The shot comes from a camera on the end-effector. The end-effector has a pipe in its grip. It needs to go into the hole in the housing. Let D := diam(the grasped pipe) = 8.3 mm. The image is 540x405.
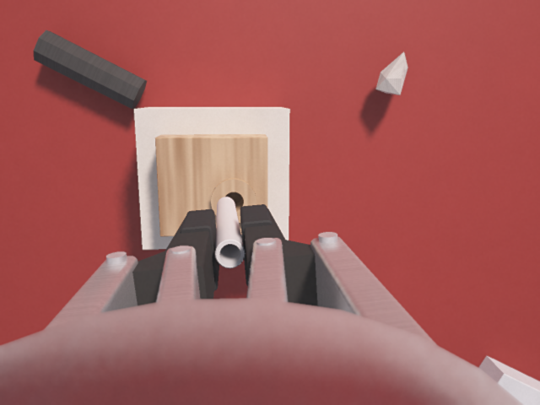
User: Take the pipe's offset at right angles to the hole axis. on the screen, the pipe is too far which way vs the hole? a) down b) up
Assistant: b
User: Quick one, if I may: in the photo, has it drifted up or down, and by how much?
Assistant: Up, 3.5 mm
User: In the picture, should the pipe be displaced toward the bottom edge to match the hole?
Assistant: Yes
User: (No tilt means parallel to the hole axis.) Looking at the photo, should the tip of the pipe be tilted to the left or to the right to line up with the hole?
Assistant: To the right.
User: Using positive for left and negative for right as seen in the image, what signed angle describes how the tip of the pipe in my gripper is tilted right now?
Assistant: 2°
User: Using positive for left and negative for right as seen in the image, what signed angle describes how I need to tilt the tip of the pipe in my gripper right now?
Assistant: -2°
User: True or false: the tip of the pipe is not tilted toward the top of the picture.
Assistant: True
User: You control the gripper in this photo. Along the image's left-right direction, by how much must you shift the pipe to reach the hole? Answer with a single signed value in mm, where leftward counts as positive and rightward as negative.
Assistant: -3.6 mm
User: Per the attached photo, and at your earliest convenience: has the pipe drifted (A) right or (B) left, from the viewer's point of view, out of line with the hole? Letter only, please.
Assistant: B
